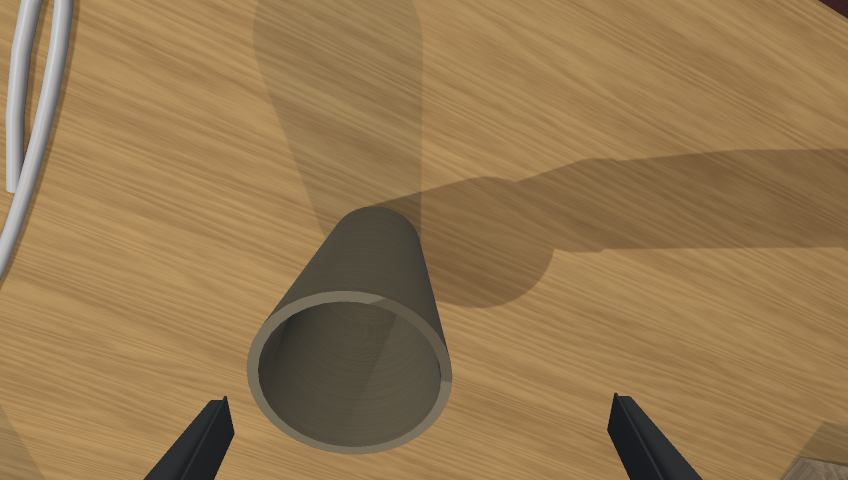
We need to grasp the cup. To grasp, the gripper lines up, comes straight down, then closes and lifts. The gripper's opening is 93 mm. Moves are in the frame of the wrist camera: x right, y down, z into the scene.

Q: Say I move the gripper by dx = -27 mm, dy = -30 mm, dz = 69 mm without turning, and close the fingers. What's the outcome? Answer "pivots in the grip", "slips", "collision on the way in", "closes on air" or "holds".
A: holds

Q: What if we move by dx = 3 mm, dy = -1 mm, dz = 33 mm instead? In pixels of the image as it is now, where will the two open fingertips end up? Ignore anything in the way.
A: (282, 372) and (579, 369)

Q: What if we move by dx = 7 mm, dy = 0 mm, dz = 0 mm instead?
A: (261, 415) and (640, 411)
